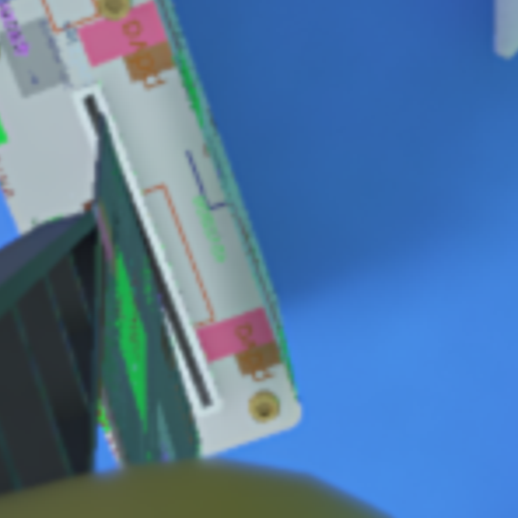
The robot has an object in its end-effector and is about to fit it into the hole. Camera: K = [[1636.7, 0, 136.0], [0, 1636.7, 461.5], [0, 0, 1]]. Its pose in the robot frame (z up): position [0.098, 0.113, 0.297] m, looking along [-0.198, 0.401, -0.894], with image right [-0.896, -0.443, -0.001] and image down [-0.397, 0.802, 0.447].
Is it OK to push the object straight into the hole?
No. Roll the object 4.7 deg counterclockwise, as seen from its back end. Then guide it straight in.
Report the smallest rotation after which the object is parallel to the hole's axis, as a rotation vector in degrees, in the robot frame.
[0, 0, 0]
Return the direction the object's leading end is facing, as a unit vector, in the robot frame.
[0.00, 0.00, -1.00]
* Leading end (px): [152, 281]
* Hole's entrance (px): [150, 258]
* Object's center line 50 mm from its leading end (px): [155, 421]
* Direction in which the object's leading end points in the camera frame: [0.00, -0.45, 0.89]
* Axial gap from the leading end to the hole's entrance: 10.5 mm
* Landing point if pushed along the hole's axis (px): [151, 258]
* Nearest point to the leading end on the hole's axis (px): [151, 281]
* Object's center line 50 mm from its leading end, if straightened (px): [155, 421]
